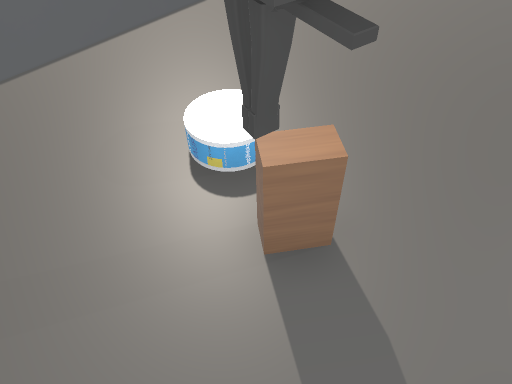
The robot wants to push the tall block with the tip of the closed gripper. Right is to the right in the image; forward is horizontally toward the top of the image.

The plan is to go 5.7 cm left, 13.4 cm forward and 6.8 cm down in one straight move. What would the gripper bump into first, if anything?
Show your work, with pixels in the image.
Path of the gripper's tip: (261, 128) to (199, 95)
Height above the table: 12.1 cm to 5.3 cm
Nothing is in the way.
Answer: Nothing
